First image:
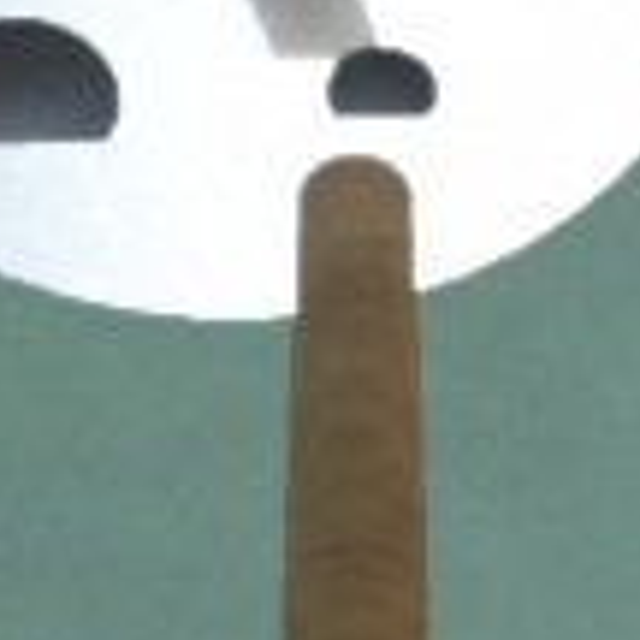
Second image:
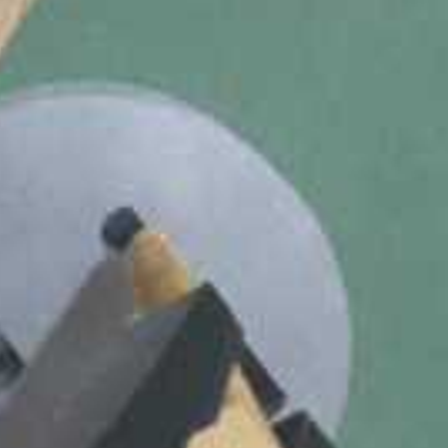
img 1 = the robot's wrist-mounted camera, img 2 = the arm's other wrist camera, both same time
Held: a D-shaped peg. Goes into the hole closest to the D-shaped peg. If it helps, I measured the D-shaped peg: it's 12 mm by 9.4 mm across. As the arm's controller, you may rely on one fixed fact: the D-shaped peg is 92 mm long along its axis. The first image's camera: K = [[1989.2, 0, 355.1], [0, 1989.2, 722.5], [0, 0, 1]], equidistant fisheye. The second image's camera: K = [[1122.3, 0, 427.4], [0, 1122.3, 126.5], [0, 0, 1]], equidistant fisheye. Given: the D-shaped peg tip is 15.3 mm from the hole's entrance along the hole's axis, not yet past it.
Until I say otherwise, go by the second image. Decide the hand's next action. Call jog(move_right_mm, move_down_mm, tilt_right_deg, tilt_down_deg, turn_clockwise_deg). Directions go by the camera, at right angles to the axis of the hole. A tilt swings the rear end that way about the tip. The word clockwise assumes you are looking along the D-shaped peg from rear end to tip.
jog(-3.8, -0.9, 0, 0, 0)
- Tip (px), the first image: [355, 199]
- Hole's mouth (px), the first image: [382, 92]
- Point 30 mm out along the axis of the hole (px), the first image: [385, 269]
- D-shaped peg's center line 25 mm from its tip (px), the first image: [355, 363]
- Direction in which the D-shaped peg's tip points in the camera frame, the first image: [0.00, -0.79, 0.61]
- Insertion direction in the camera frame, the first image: [0.00, -0.79, 0.61]
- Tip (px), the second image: [157, 258]
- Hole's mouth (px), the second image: [130, 237]
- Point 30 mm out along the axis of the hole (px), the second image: [142, 274]
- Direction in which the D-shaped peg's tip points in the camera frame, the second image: [-0.32, -0.12, 0.94]
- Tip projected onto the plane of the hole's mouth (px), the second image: [150, 240]
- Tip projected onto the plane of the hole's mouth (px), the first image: [355, 113]
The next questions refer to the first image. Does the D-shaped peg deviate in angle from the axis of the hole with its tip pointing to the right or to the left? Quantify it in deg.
0°
